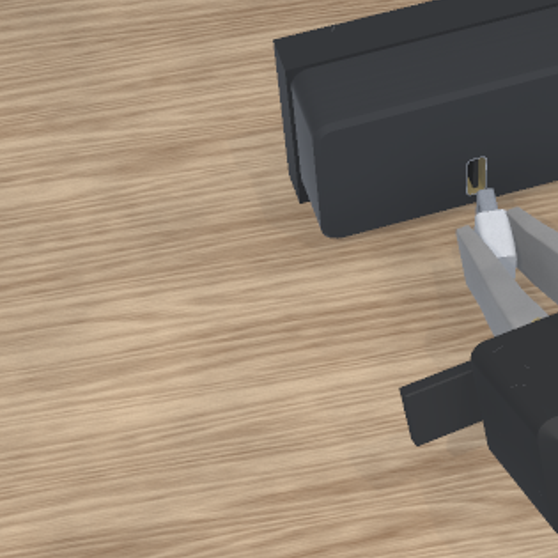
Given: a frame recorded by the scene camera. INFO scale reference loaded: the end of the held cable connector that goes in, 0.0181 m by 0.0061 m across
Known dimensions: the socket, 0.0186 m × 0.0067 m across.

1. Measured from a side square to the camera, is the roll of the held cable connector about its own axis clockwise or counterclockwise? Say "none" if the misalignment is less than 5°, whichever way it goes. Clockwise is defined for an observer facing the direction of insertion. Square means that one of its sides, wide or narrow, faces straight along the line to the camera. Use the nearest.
clockwise
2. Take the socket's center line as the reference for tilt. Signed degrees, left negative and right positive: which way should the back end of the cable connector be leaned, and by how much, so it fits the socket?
+9°
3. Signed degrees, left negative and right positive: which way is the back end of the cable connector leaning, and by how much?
-9°
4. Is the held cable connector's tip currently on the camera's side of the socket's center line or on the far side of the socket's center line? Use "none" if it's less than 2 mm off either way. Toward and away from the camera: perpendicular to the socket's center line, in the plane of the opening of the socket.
far side
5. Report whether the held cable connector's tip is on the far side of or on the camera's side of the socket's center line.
far side
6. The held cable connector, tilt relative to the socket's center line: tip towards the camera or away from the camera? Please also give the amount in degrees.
towards, 2°
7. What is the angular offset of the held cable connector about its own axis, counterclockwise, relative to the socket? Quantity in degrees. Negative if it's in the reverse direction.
1
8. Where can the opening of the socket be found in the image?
(476, 176)
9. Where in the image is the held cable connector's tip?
(484, 203)
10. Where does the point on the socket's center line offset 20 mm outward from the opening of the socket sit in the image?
(495, 218)
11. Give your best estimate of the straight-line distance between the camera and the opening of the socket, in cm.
62.6 cm
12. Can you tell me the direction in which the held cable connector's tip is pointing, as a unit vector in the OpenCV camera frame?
[-0.19, -0.91, 0.38]
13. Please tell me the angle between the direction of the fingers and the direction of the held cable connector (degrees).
32°
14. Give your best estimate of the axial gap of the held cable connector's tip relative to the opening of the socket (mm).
8 mm
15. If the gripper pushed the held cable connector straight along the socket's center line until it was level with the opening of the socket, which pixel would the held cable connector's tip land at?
(476, 186)
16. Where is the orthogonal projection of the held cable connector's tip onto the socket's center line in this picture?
(484, 193)
